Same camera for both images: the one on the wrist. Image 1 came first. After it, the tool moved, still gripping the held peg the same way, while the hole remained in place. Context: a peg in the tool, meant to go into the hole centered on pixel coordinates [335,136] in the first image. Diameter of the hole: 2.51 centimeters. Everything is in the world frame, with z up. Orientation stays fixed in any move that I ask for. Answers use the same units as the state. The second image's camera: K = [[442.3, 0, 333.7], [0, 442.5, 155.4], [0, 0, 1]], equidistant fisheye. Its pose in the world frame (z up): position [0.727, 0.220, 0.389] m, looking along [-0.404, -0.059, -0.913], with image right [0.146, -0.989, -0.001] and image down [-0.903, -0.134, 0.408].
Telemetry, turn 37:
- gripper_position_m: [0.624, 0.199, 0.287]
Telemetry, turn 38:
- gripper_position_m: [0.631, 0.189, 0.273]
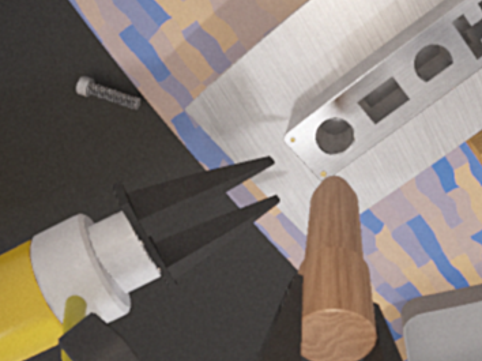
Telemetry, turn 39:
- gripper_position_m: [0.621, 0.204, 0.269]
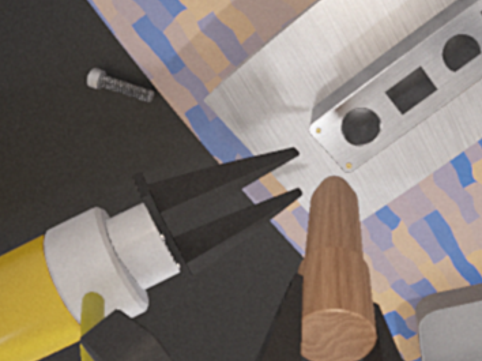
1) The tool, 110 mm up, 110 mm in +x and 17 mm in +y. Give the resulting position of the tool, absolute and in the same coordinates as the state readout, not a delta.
[0.731, 0.221, 0.379]
